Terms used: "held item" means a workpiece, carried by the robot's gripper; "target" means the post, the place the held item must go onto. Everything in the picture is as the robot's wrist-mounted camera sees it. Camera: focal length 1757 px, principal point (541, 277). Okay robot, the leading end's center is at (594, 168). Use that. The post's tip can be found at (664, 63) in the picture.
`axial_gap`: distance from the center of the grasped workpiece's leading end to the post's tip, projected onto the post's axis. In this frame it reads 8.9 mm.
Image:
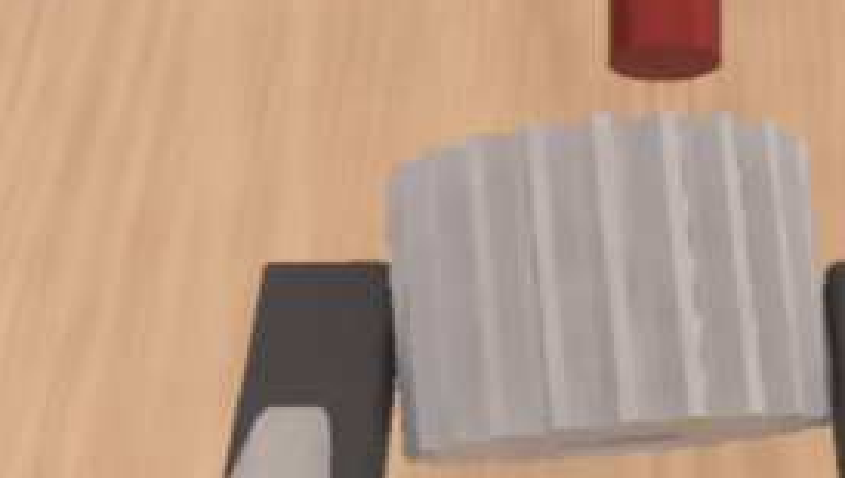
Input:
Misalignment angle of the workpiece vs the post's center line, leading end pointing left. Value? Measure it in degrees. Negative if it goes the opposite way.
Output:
5

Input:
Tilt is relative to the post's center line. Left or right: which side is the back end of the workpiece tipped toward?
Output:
Right

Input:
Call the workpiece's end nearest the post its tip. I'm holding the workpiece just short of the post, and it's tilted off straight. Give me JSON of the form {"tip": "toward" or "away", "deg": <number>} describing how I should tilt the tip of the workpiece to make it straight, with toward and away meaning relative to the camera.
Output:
{"tip": "away", "deg": 2}

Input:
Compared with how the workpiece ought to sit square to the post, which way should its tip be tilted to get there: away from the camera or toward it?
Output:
Away from the camera

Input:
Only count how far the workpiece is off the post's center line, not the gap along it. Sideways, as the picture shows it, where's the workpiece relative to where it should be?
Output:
Too far left

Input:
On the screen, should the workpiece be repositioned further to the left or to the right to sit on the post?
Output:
It should be repositioned further to the right.
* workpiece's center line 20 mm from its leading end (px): (617, 413)
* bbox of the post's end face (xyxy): [607, 44, 721, 81]
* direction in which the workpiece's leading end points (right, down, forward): [-0.09, -0.98, 0.17]
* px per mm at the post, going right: 12.2
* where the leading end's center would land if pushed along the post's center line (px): (594, 64)
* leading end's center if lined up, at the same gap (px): (665, 167)
